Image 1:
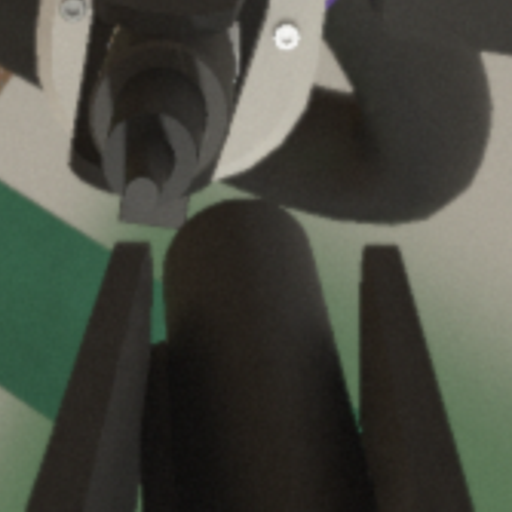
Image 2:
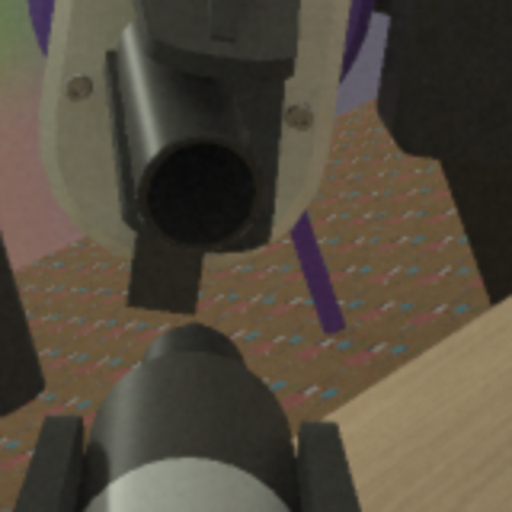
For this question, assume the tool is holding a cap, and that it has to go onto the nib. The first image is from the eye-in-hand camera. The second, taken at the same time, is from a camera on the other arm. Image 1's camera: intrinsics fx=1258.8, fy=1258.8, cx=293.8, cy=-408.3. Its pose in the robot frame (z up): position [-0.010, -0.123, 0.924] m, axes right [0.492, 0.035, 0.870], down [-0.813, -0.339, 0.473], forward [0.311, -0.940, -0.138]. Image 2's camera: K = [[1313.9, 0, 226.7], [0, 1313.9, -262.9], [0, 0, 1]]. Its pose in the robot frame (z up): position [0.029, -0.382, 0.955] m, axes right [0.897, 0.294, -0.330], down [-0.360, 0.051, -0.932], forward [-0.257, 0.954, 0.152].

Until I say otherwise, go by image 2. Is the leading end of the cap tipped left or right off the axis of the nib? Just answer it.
Right
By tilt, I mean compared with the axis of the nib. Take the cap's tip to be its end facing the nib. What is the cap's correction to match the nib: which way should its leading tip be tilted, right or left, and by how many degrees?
Left, 8 degrees
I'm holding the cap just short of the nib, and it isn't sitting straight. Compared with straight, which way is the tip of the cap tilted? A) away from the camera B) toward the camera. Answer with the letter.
A
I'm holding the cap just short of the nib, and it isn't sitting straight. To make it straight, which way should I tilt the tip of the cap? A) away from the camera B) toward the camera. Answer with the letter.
B
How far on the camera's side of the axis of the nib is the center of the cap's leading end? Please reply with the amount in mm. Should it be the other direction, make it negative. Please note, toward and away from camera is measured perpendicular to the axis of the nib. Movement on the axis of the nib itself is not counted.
9.8
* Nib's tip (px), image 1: (141, 195)
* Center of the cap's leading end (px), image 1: (237, 266)
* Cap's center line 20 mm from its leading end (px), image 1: (266, 442)
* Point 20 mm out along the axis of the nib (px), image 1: (116, 302)
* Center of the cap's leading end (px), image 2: (201, 194)
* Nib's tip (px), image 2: (194, 339)
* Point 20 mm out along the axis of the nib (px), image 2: (196, 260)
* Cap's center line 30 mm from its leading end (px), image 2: (173, 82)
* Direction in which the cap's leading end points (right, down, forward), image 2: [0.14, 0.14, -0.98]
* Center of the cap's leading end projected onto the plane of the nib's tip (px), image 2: (200, 236)
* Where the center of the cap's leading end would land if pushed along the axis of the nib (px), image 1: (241, 204)
